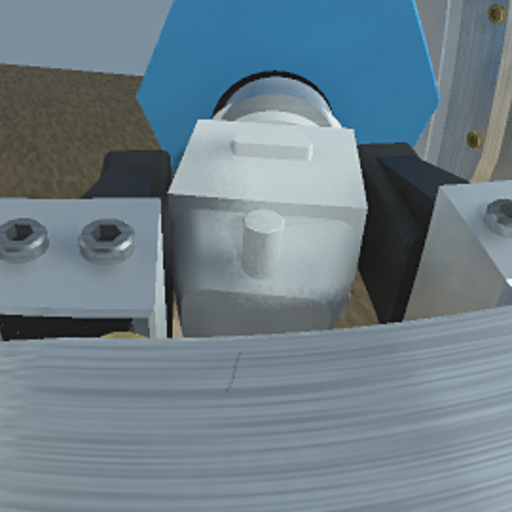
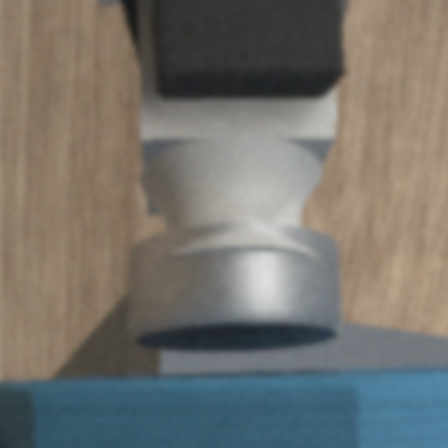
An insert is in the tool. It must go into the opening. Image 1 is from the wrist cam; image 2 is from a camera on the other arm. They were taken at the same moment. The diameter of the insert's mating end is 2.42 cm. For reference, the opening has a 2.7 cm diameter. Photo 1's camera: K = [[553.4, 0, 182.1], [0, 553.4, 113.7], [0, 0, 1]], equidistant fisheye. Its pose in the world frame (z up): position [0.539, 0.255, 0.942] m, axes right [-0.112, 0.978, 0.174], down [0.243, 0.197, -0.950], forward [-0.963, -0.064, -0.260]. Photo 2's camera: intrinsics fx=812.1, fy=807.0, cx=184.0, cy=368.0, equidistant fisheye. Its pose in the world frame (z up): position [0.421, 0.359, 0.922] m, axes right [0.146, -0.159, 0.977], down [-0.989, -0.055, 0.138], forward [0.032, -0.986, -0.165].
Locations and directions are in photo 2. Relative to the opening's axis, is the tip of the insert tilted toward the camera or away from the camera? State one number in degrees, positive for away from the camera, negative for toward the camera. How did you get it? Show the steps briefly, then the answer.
If it were straight, the insert would be seen about 92° from end-on
It's seen about 99° from end-on
Its back end leans 99 - 92 = 7° away from the camera, so its tip points toward the camera
Answer: -7
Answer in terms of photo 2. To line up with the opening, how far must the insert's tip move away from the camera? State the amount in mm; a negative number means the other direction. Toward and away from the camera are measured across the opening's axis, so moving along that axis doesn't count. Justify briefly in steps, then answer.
Photo 2: tip at [236, 339], opening at [221, 374]
Photo 1: tip at [277, 129], opening at [272, 129]
Let g be the gap along the axis, d the offset away from photo 2's camera, and s the offset to the right in photo 2
s ≈ 1.9 mm
In photo 2 it looks 3.9 mm out along the axis: 1.0 g + 0.01 d = 3.9
In photo 1 it looks 0.9 mm across the axis (right is positive): -0.97 d + 0.26 s = 0.9
Solving: g = 3.9 mm, d = -0.4 mm
Answer: 0.4
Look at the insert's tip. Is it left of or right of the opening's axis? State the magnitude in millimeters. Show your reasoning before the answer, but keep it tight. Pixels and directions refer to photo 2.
Tip at [236, 339], opening at [221, 374]
Gap along the axis ≈ 3.9 mm
Pushed straight in, it lands at [237, 373]
Its miss has a component of 16.6 px right
Scale that way ≈ 8.85 px/mm
Offset = 16.6 / 8.85 = 1.9 mm
Answer: Right, 1.9 mm
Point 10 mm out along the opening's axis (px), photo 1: [276, 151]
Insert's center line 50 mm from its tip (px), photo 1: [258, 293]
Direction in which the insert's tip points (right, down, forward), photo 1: [0.19, -0.40, 0.90]
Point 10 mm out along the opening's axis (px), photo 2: [218, 286]
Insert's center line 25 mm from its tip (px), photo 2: [228, 134]
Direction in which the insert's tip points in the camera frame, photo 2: [0.03, 0.99, -0.11]
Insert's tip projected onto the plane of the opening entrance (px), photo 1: [275, 121]
